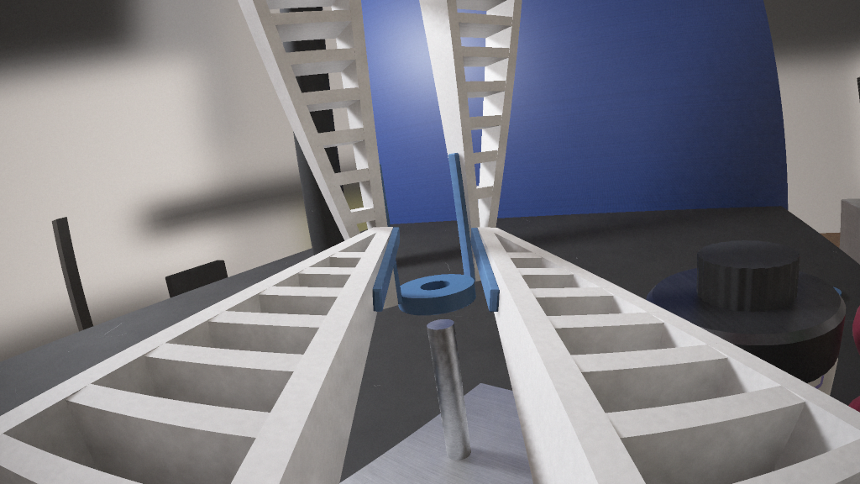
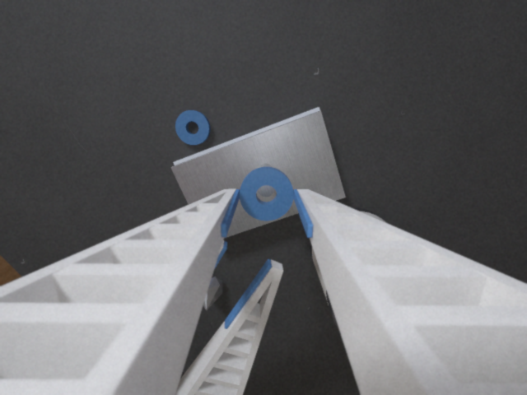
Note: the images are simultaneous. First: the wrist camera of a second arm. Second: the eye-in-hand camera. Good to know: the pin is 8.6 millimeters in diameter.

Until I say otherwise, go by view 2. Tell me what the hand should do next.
It's lined up and straight, so push it straight on.
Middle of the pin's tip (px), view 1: (440, 324)
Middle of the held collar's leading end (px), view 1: (437, 301)
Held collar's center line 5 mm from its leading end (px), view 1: (435, 286)
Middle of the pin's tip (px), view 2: (266, 188)
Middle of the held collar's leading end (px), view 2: (266, 192)
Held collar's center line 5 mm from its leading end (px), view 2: (266, 195)
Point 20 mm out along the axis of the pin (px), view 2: (266, 200)
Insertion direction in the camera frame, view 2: [0.01, -0.29, 0.96]
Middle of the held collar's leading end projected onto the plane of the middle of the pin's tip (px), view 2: (266, 188)
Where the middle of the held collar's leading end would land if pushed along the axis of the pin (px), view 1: (440, 324)
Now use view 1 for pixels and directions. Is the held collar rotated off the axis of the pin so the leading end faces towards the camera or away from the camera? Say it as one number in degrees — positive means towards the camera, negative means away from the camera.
0
